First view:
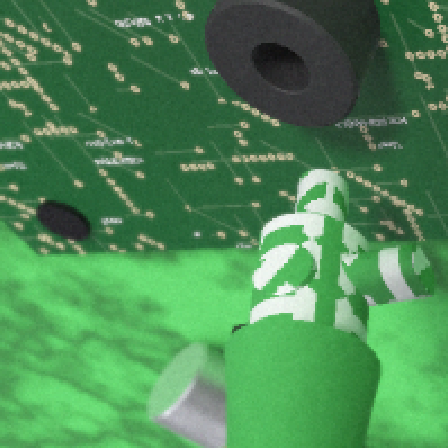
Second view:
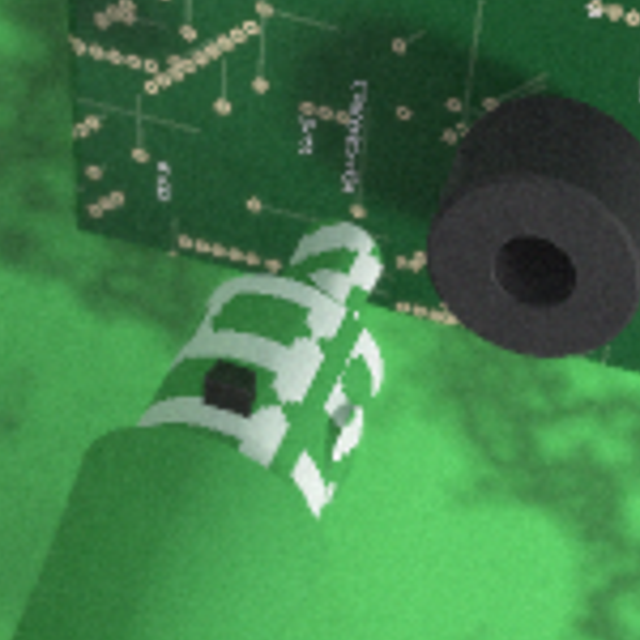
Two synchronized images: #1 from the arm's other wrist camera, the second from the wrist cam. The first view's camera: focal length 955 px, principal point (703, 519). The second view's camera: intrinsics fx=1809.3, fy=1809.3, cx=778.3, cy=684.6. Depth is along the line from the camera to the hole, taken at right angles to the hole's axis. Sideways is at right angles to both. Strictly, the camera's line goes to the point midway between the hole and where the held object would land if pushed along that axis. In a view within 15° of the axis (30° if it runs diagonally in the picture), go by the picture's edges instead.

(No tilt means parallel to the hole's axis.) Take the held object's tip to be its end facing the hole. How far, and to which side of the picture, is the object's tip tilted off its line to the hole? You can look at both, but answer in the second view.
4° to the right

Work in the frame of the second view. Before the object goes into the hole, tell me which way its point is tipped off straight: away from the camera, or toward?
Toward

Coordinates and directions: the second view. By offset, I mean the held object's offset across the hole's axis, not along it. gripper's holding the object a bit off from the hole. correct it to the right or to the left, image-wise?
to the right
